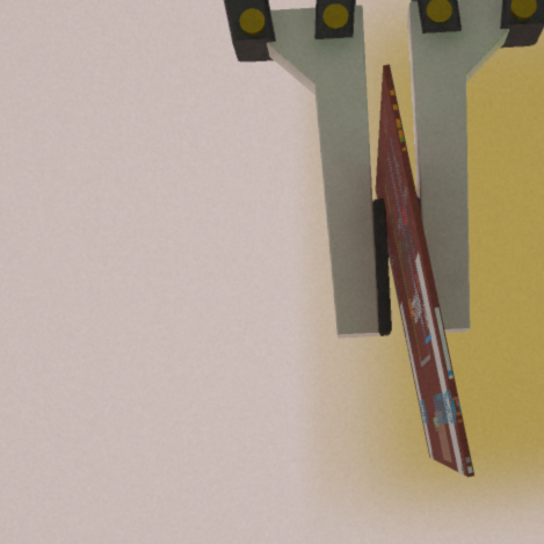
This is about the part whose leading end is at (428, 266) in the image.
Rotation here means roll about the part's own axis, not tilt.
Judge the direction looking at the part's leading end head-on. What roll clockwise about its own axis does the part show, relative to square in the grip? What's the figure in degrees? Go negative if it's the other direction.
-8
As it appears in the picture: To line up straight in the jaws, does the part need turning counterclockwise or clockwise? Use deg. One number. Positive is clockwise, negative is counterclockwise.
8
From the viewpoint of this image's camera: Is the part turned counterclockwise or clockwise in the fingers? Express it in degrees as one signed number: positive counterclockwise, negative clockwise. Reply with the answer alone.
8
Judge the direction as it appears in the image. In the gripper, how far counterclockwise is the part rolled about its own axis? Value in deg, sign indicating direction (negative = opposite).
8
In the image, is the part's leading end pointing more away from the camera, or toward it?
Toward
